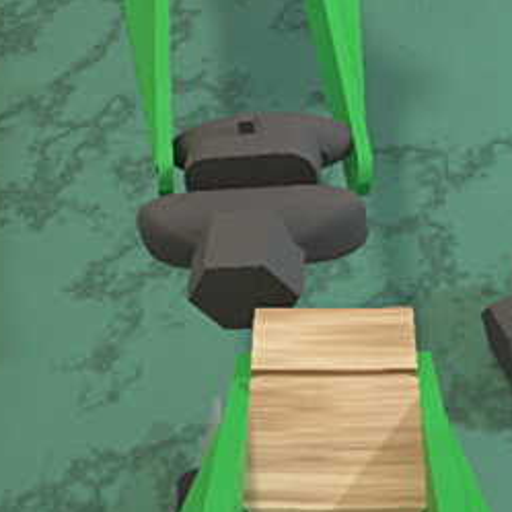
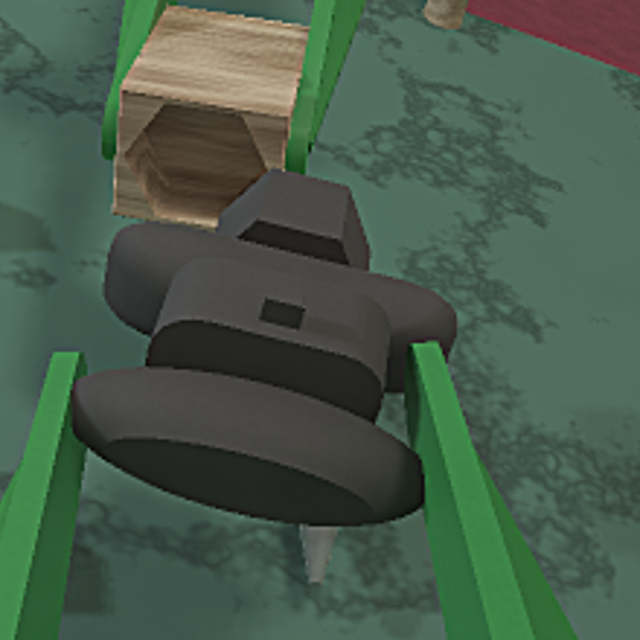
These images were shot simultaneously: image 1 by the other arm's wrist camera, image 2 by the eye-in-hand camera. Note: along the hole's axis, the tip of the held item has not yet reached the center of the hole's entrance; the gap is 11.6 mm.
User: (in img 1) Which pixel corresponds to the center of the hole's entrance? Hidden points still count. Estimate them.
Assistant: [334, 344]

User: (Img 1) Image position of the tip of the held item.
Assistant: [243, 299]

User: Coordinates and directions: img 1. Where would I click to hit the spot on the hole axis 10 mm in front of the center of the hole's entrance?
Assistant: [333, 302]

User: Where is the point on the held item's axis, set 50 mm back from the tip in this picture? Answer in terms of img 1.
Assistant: [260, 142]

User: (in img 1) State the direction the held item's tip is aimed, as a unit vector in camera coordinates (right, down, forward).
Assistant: [-0.02, 0.66, -0.75]

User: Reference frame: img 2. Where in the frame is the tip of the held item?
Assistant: [296, 228]

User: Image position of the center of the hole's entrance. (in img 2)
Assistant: [197, 167]

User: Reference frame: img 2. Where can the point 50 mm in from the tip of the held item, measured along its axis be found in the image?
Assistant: [244, 455]

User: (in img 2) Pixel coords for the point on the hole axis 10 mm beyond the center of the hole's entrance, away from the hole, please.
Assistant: [186, 197]

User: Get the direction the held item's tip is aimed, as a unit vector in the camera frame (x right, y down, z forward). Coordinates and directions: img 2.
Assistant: [0.19, -0.47, 0.86]

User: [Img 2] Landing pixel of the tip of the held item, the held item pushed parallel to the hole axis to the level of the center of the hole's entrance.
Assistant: [304, 191]

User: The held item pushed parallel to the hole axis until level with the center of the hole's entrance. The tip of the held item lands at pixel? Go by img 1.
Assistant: [239, 347]

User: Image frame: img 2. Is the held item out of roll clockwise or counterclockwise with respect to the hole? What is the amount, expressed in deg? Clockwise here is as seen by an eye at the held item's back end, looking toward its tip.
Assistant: clockwise, 5°

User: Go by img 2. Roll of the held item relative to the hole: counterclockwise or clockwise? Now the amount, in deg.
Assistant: clockwise, 5°

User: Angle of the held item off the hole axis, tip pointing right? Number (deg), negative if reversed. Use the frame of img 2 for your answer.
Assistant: 0

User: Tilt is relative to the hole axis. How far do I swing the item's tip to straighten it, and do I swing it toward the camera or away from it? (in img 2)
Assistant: 4°, away from the camera

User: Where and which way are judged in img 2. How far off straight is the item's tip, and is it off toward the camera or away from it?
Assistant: 4°, toward the camera
